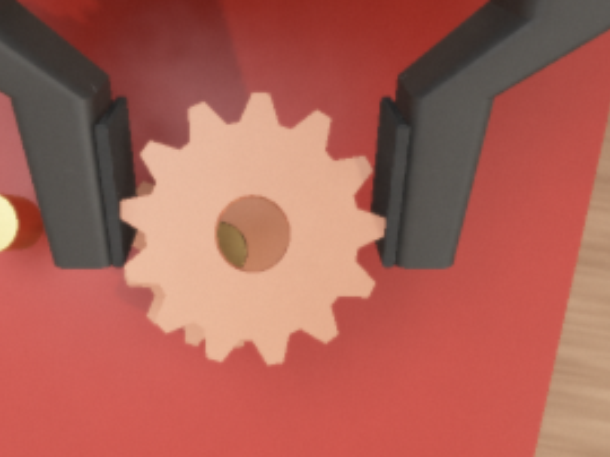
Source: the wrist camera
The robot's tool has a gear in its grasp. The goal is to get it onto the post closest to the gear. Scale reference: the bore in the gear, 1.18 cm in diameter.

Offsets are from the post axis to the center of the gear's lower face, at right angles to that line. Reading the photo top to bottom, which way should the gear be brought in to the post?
Toward the bottom
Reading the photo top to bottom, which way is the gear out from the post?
Toward the top
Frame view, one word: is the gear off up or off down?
up
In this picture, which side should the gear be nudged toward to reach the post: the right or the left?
It should be nudged toward the left.
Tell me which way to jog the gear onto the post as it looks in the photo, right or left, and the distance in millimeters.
Left, 7 millimeters
